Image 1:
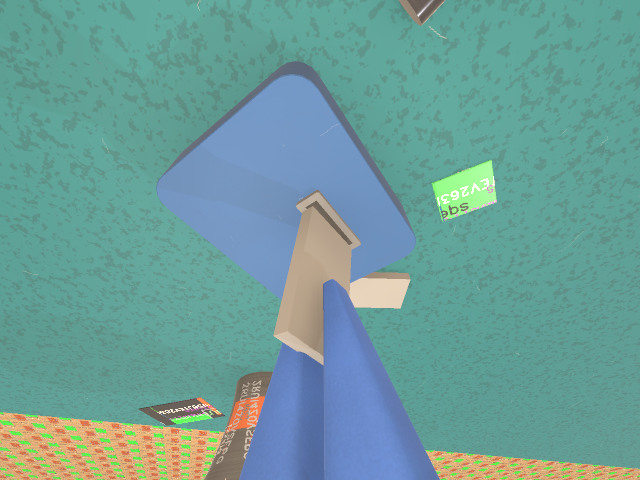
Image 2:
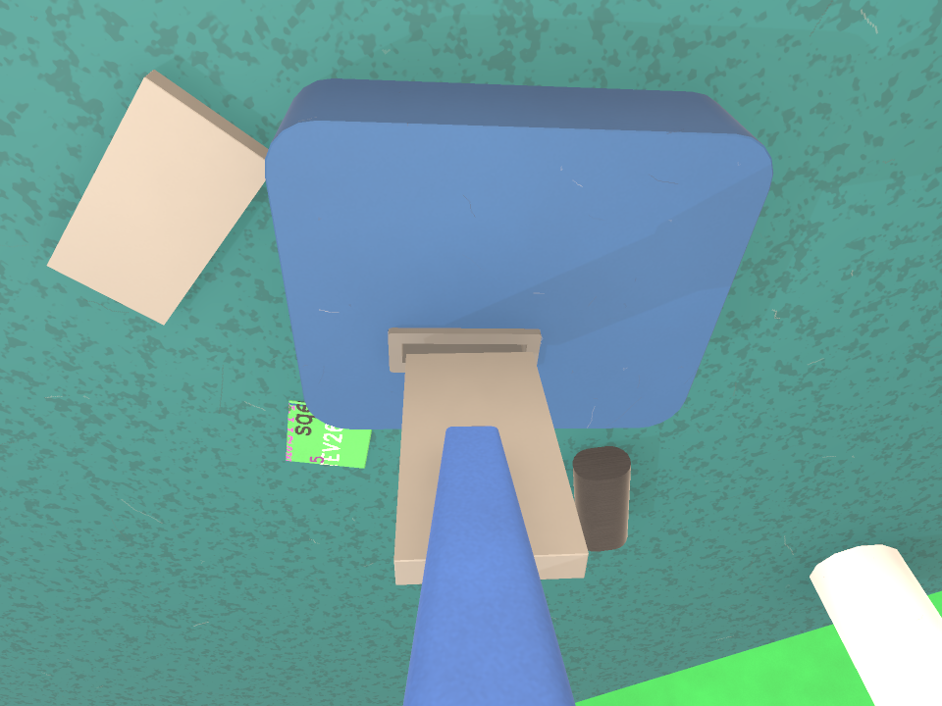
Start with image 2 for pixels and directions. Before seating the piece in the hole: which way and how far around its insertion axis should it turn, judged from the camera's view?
clockwise 2°
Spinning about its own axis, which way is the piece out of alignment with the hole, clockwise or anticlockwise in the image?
It's out anticlockwise.
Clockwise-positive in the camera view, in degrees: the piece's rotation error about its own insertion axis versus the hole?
-2°
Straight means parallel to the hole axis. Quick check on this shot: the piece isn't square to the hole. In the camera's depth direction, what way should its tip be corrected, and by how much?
Toward the camera, 9°
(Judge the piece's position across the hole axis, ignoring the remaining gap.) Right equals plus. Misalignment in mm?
1.2 mm
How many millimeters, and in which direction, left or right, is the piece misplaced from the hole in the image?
1.2 mm, right
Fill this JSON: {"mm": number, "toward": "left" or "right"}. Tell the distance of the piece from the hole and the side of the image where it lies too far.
{"mm": 1.2, "toward": "right"}
